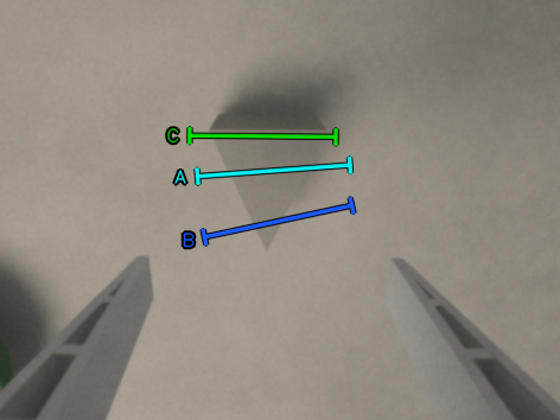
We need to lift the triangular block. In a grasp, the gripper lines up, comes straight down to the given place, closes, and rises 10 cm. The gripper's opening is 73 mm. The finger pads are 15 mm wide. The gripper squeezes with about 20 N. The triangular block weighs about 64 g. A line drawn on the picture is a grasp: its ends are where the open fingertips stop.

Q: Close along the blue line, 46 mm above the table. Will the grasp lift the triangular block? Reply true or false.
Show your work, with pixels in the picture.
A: Open fingertips: (204, 237) and (351, 205)
Way in: clear.
Between the pads: nothing. They close 3 mm short of it.
Answer: false
